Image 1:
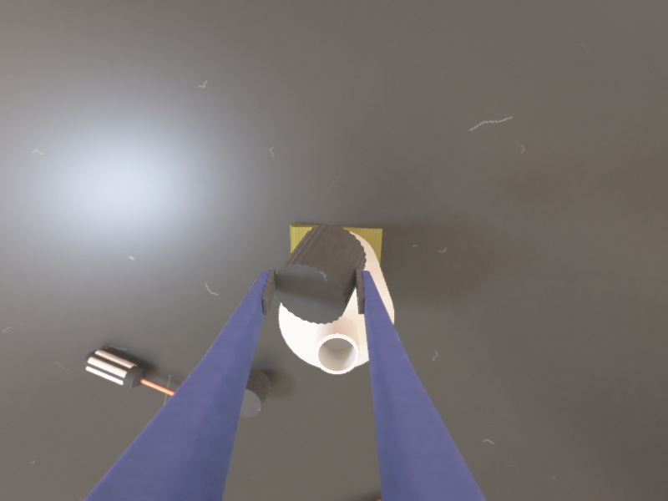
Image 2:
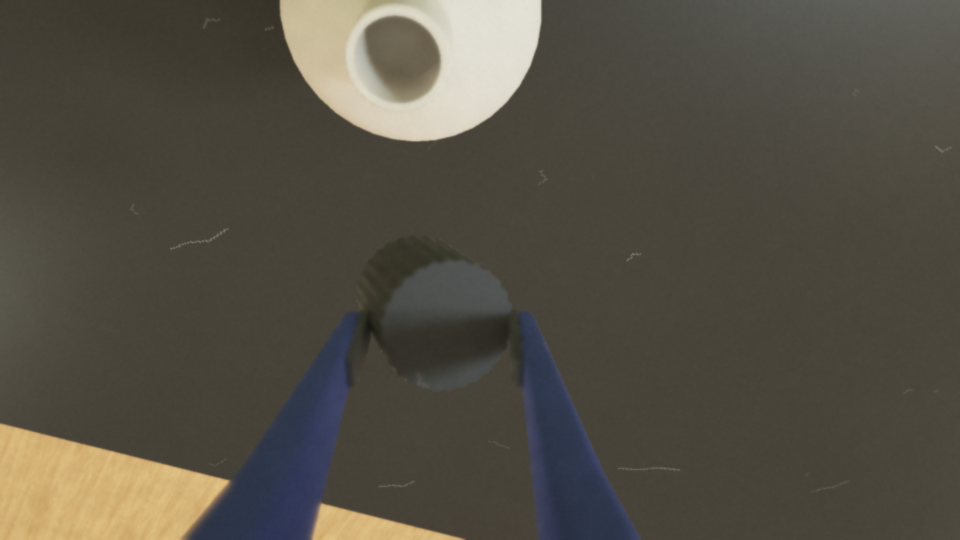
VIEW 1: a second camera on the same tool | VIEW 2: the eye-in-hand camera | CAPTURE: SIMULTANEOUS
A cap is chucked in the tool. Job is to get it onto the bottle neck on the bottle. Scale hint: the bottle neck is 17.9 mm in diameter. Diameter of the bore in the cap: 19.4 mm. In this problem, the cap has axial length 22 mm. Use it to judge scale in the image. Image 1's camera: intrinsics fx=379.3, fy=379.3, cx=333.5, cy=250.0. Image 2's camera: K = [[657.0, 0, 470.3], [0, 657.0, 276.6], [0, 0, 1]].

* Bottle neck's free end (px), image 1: (337, 354)
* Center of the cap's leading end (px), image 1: (333, 253)
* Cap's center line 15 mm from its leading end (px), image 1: (317, 281)
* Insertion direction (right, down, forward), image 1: [0.00, -0.29, 0.96]
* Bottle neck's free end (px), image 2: (397, 61)
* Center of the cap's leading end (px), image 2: (415, 292)
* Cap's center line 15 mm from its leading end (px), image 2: (437, 315)
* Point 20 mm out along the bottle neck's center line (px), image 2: (384, 101)
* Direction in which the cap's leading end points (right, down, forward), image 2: [-0.34, -0.24, 0.91]
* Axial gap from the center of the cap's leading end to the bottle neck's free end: 0.0065 m
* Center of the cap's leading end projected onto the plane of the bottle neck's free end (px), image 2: (417, 274)
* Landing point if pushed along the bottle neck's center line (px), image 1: (333, 248)
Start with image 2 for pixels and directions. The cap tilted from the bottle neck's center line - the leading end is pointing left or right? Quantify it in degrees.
Left, 15°
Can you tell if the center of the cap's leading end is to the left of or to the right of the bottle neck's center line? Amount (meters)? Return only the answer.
Right, 0.0104 m
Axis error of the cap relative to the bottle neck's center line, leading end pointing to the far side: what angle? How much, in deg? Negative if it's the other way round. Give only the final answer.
23
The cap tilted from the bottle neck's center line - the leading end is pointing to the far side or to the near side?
Far side
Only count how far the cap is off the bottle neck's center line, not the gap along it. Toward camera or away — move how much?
41.8 mm toward the camera.
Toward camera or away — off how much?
41.8 mm away from the camera.
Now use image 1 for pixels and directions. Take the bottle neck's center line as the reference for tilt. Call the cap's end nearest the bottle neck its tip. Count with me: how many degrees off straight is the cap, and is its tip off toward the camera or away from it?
19 degrees, toward the camera.
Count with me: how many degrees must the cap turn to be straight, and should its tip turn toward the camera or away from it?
19 degrees, away from the camera.
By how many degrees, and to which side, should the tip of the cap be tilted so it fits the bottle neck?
20° to the left
